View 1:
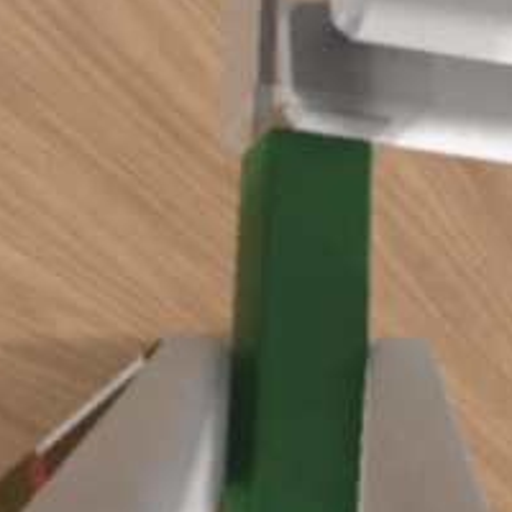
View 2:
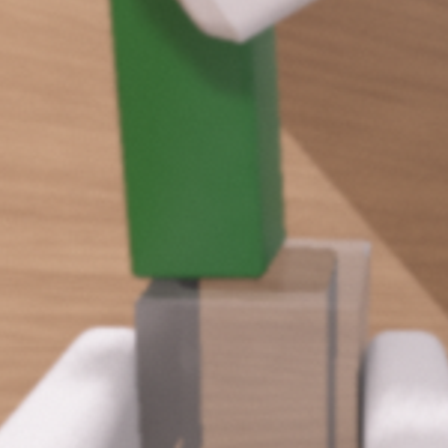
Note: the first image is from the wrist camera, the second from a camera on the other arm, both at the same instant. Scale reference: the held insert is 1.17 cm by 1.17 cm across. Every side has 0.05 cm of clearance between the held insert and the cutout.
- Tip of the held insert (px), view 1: [305, 147]
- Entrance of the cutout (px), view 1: [320, 130]
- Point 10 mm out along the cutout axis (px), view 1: [319, 221]
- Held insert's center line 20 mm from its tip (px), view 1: [298, 330]
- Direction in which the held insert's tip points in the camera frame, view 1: [0.02, -0.96, 0.28]
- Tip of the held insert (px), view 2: [211, 259]
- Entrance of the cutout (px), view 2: [260, 267]
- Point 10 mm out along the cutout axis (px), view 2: [259, 156]
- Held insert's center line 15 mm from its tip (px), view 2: [200, 91]
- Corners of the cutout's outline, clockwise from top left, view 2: [202, 243], [338, 247], [326, 293], [174, 288]
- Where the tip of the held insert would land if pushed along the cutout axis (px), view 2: [211, 264]
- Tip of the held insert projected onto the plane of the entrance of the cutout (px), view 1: [305, 143]
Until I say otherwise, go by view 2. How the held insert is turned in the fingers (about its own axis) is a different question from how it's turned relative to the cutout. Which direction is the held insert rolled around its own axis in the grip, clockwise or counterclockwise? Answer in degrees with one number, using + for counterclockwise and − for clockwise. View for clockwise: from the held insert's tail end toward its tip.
-24
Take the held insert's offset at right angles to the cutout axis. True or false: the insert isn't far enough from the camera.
False
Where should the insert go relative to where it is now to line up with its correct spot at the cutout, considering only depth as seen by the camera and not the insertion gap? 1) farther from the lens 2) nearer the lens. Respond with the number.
2
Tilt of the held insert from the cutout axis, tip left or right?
Right
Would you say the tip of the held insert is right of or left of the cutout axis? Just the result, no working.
Left
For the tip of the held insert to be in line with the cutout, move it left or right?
Right
